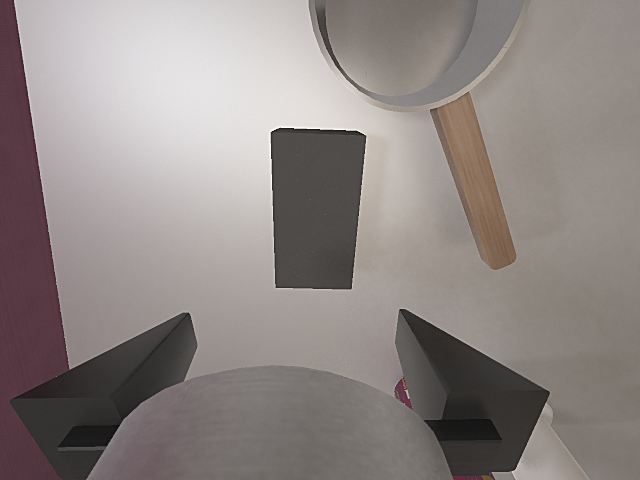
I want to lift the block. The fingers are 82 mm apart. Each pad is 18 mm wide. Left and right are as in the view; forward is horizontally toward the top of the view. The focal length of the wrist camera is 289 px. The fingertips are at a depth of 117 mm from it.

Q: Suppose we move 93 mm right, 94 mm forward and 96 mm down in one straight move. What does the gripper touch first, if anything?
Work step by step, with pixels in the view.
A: Path of the gripper's tip: (295, 327) to (462, 83)
Height above the table: 157 mm to 61 mm
Nothing is in the way.
Answer: Nothing

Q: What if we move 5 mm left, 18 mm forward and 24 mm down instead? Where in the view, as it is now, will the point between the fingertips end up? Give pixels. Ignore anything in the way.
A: (286, 260)

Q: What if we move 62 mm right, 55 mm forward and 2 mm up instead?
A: (482, 197)

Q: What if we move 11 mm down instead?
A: (297, 310)

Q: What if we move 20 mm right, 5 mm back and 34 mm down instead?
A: (338, 290)
